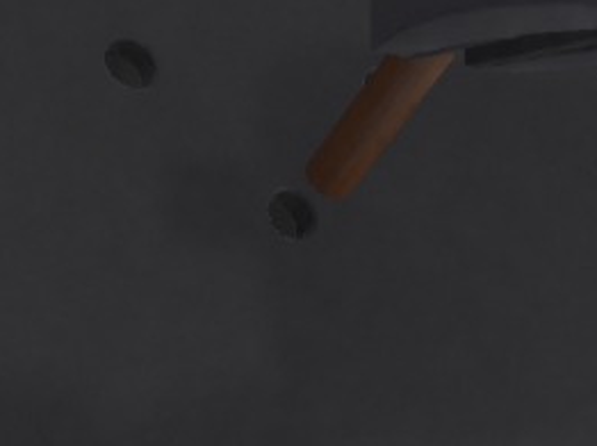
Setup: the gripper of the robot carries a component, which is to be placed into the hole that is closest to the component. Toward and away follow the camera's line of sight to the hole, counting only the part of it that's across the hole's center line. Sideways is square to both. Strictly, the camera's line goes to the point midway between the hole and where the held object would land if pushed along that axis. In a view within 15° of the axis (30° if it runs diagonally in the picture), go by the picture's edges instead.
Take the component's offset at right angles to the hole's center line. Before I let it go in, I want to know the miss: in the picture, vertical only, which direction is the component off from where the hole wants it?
Up
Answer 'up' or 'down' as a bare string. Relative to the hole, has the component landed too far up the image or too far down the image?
up
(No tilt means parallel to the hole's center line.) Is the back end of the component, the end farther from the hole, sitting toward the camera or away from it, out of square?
Away from it
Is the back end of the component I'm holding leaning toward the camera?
No.
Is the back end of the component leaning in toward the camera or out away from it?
away
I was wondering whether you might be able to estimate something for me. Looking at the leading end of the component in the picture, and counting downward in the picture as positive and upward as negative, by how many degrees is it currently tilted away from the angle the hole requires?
+15°
